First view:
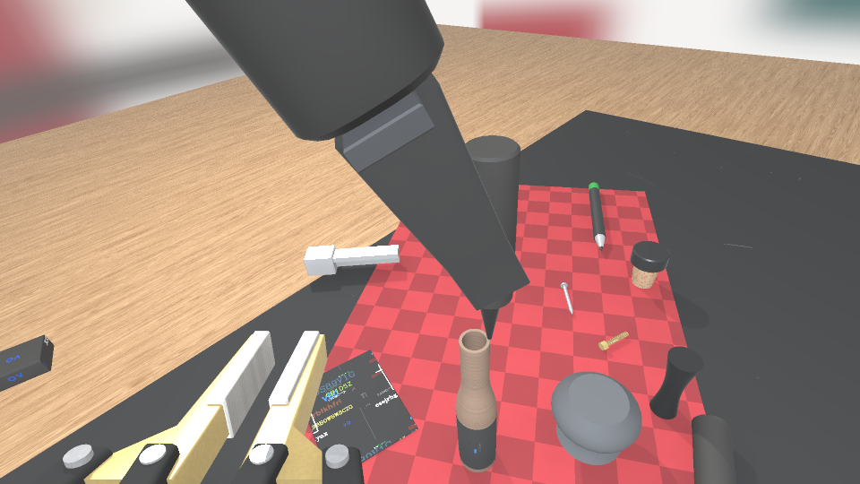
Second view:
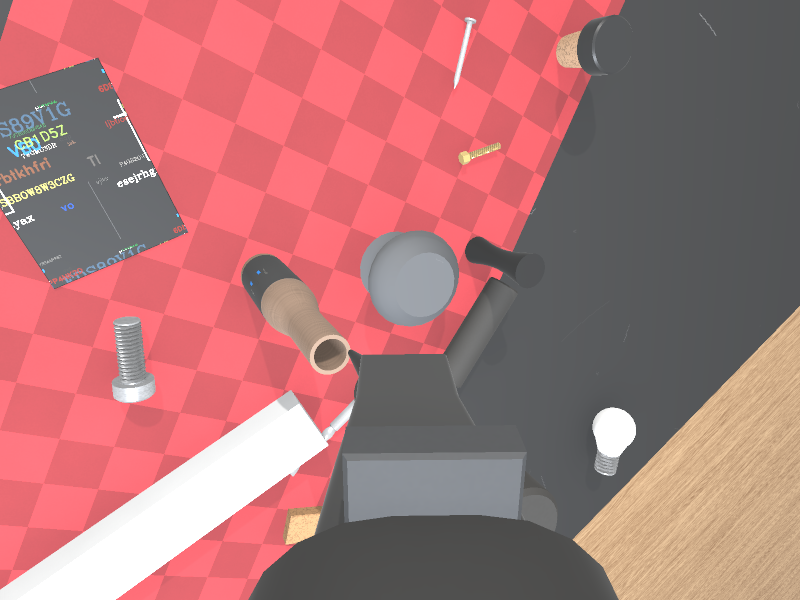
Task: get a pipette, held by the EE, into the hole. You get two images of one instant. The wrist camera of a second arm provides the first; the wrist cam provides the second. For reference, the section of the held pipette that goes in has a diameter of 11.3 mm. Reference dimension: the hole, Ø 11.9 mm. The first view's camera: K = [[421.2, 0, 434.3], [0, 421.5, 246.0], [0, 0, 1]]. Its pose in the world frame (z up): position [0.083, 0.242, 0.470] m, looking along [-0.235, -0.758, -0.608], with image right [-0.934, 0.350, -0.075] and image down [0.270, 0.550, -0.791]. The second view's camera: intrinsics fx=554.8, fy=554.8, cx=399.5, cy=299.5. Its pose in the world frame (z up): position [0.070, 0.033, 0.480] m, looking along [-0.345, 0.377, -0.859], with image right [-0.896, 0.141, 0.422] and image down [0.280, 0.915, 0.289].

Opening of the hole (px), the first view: (474, 340)
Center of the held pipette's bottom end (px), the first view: (489, 337)
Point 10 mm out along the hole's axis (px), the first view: (473, 326)
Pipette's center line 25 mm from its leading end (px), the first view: (489, 300)
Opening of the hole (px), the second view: (330, 354)
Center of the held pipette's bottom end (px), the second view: (350, 352)
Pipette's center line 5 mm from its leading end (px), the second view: (355, 357)
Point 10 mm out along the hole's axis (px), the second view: (339, 366)
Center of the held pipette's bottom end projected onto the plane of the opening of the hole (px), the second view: (350, 352)
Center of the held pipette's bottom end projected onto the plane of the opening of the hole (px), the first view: (489, 338)
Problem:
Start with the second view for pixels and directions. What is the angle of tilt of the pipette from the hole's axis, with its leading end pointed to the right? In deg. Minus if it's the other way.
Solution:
0.0
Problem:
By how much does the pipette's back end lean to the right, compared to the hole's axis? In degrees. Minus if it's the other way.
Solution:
0.0
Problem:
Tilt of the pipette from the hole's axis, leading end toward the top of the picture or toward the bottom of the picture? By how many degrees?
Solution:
0.0 degrees
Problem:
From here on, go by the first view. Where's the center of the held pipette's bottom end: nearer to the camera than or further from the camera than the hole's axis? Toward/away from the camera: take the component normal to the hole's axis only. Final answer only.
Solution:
Further
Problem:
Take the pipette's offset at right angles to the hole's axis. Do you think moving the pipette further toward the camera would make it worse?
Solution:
No
